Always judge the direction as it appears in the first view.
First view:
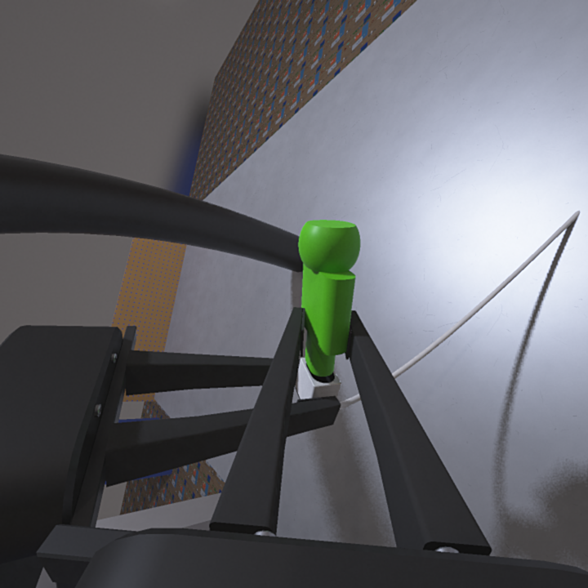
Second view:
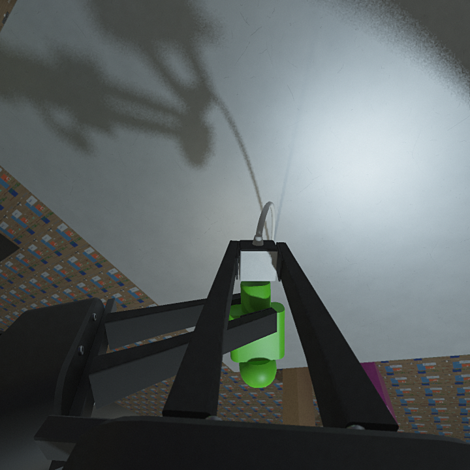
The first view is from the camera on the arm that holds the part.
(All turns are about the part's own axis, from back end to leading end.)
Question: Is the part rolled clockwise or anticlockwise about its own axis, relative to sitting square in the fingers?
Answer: Anticlockwise
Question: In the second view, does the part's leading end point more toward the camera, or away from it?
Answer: Toward
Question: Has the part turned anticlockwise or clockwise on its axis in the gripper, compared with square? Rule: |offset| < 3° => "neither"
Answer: Anticlockwise
